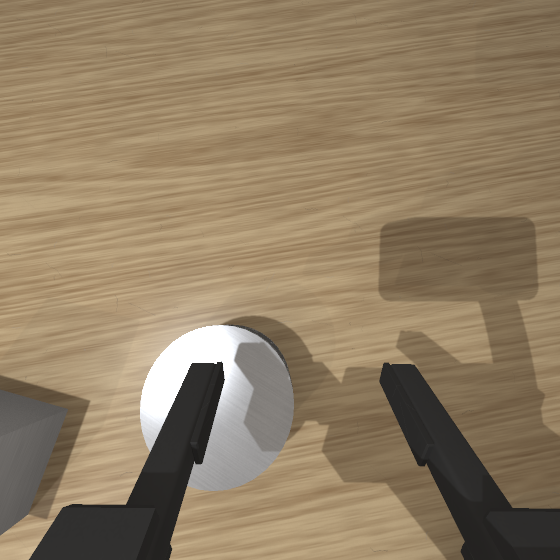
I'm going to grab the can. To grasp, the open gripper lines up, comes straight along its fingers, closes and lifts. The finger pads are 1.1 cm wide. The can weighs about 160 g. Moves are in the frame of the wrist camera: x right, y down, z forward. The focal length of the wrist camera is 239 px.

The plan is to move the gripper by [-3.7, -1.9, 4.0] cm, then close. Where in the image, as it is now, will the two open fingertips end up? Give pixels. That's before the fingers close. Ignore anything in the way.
[177, 314] and [292, 315]

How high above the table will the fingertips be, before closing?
2.9 cm

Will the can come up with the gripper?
No
